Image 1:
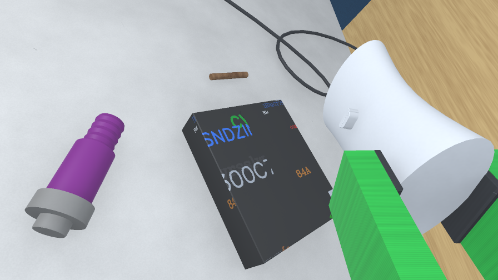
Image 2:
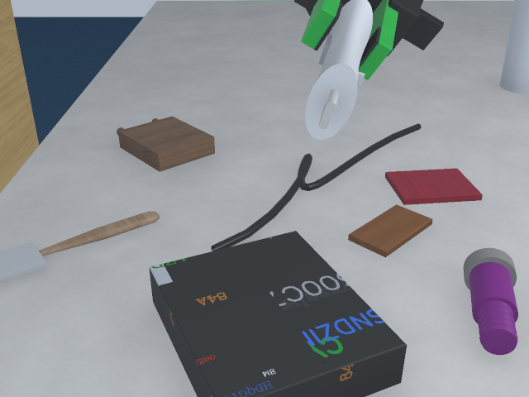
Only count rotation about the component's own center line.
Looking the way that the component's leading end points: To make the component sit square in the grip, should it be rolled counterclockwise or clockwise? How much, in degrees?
13° counterclockwise
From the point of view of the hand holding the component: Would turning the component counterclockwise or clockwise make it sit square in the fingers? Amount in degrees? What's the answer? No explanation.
13° counterclockwise
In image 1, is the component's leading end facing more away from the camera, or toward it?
Away
